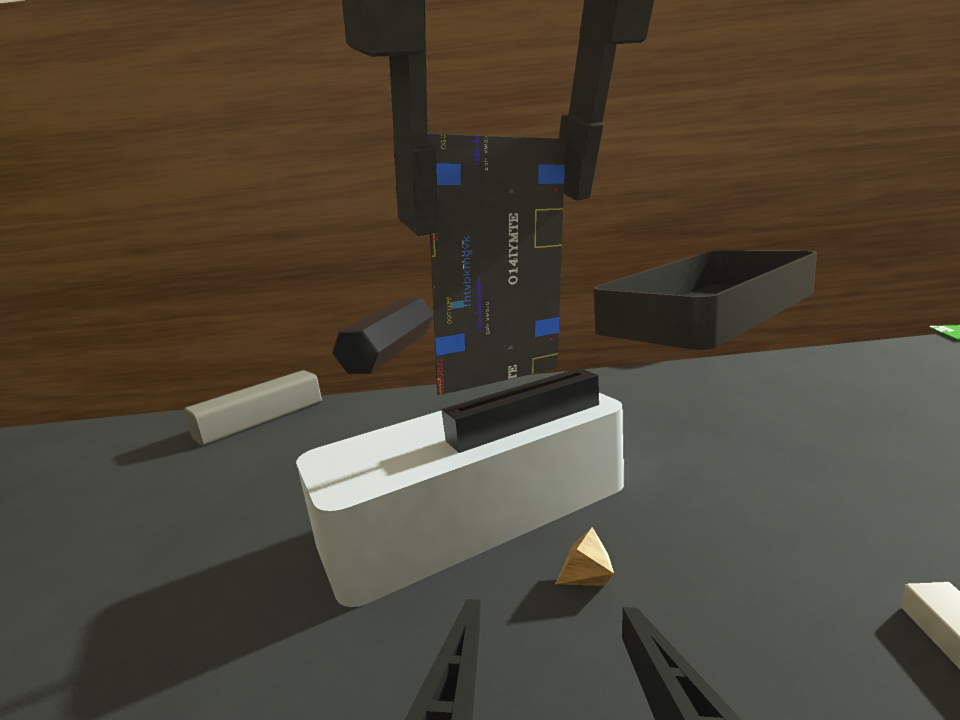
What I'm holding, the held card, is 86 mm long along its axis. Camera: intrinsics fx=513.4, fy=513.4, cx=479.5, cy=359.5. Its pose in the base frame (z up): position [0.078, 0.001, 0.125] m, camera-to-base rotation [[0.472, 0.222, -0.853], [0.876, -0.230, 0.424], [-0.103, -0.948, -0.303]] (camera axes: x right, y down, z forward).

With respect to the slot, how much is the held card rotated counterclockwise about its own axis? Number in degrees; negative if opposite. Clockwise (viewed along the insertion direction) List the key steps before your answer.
Across its tip, its midline runs from (441, 394) to (554, 368)
Matched to the slot, that would run from (439, 393) to (555, 369)
So it's rolled about 2° counterclockwise
So: 2

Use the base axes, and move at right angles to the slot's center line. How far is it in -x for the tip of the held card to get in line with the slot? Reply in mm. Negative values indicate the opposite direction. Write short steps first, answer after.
Move right ≈ 8.1 mm, along [0.50, 0.87, 0.00]
Move away from the camera ≈ 3.5 mm, along [-0.87, 0.50, 0.00]
x: 8.1 × 0.5 + 3.5 × -0.87 = 1.0 mm
So: -1.0

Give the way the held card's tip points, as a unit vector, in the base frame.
[-0.06, -0.07, -1.00]

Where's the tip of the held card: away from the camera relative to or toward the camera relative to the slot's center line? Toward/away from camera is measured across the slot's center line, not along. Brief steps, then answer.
Tip at (501, 380), slot at (523, 390)
Gap along the axis ≈ 6.2 mm
Pushed straight in, it lands at (502, 395)
Its miss has a component of 3.3 px toward the camera
Scale that way ≈ 0.95 px/mm
Offset = 3.3 / 0.95 = 3.5 mm
So: Toward

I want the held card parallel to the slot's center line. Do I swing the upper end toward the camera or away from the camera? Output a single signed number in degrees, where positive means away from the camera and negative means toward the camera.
1

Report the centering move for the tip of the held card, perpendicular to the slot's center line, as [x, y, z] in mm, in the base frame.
[1.0, 8.8, 0.0]

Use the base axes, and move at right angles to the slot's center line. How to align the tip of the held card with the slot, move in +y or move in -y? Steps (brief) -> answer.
Move right ≈ 8.1 mm, along [0.50, 0.87, 0.00]
Move away from the camera ≈ 3.5 mm, along [-0.87, 0.50, 0.00]
y: 8.1 × 0.87 + 3.5 × 0.5 = 8.8 mm
So: +y

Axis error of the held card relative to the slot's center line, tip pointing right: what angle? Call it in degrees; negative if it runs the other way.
-5

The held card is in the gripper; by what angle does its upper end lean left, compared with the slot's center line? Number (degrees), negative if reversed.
-5

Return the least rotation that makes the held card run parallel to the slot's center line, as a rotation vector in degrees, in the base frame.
[4, -3, 0]

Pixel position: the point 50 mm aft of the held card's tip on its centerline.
(500, 247)

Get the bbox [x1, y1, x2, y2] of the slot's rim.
[457, 372, 582, 411]

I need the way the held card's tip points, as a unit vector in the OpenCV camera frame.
[0.01, 0.95, 0.32]

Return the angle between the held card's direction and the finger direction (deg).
21°
